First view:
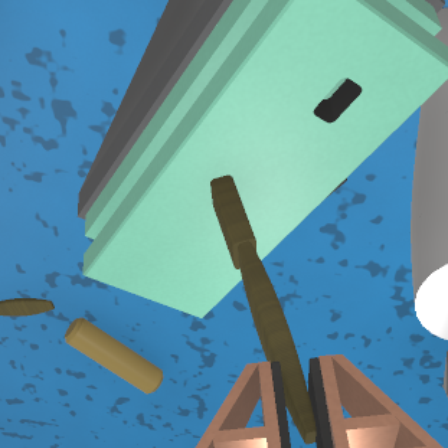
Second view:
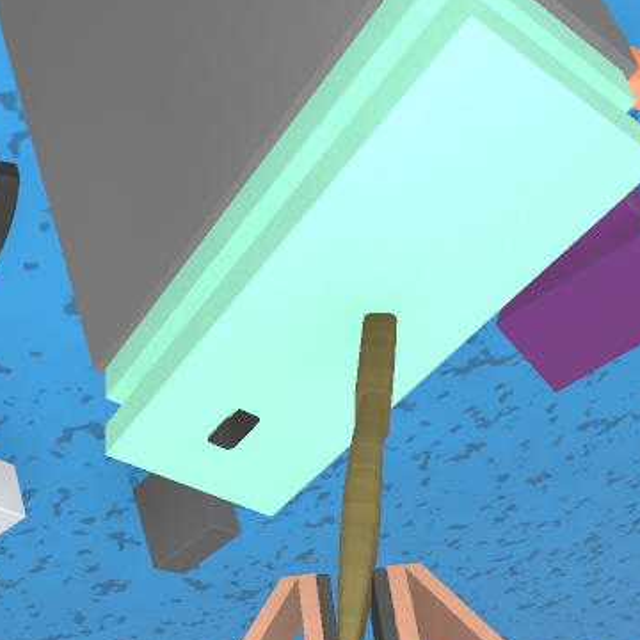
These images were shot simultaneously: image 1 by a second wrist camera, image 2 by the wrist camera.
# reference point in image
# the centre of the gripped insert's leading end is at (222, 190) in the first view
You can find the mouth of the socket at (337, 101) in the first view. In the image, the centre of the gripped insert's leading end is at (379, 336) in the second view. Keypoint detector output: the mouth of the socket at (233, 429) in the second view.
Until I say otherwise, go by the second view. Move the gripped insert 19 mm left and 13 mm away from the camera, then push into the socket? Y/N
No. Swing the gripped insert's tail end 11 deg right and 7 deg away from the camera, pivoting on its tip. Twist it 40 deg clockwise, as seen from its tail end. Then make that move, and slide it straight in.
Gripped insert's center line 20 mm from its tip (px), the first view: (256, 286)
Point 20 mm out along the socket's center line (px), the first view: (359, 195)
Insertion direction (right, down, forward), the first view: [-0.06, -0.85, 0.52]
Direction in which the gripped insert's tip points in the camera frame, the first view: [-0.26, -0.87, 0.43]
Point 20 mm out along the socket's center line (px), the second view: (243, 554)
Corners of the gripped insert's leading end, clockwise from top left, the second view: (363, 311), (397, 311), (395, 361), (363, 360)
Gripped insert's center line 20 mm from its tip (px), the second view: (367, 455)
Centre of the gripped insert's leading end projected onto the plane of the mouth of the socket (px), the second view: (378, 331)
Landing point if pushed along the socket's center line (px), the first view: (221, 187)
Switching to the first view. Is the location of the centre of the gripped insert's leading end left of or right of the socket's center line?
Left
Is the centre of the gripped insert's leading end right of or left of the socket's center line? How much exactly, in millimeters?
20 mm left
